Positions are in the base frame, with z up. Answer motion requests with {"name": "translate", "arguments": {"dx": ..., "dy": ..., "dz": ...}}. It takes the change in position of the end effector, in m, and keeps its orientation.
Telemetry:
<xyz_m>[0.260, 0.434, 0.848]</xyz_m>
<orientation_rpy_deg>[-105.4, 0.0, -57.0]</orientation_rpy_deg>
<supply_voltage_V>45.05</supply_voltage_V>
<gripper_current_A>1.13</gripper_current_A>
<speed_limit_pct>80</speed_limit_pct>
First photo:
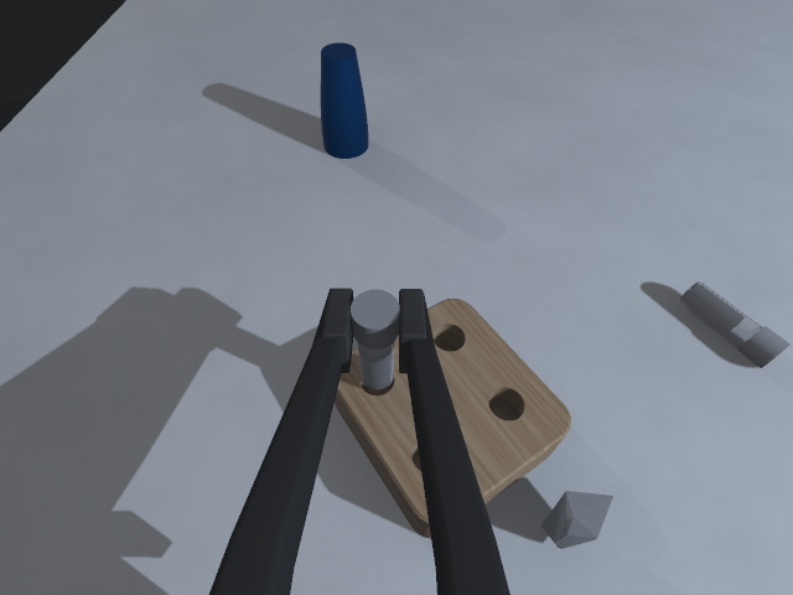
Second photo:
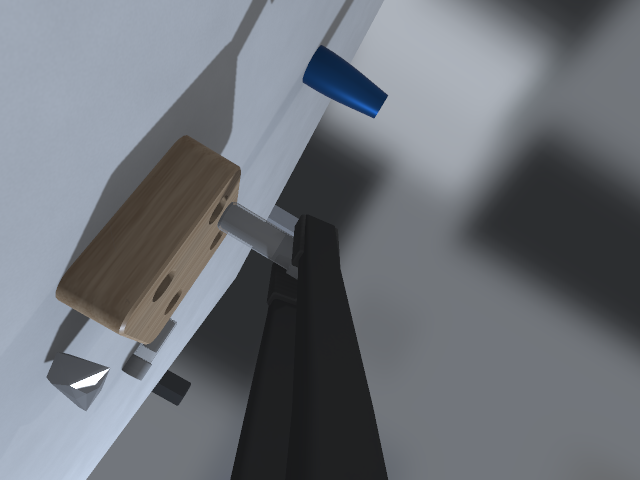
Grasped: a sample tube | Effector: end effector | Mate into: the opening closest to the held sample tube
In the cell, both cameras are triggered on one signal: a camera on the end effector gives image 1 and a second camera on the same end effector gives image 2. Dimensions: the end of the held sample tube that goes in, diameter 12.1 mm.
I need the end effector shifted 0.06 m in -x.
{"name": "translate", "arguments": {"dx": -0.060, "dy": 0.000, "dz": 0.000}}

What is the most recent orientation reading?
[-105.4, 0.0, -57.0]
